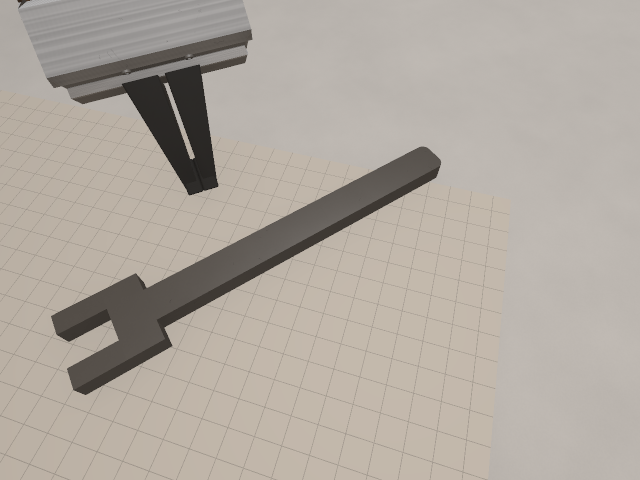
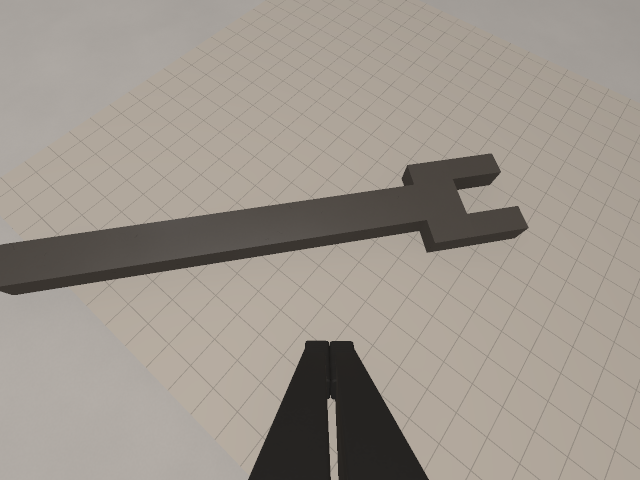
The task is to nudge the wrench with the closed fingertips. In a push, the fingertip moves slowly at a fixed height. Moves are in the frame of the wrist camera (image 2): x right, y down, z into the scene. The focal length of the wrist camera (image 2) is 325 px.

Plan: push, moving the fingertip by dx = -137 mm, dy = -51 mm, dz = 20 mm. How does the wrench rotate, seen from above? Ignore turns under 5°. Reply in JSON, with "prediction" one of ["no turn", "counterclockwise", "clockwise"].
{"prediction": "clockwise"}

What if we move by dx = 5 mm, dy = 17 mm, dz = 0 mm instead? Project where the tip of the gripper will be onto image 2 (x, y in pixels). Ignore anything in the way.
(341, 391)

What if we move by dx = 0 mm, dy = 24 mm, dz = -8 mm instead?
(329, 421)

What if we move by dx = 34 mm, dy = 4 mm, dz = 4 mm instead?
(412, 356)
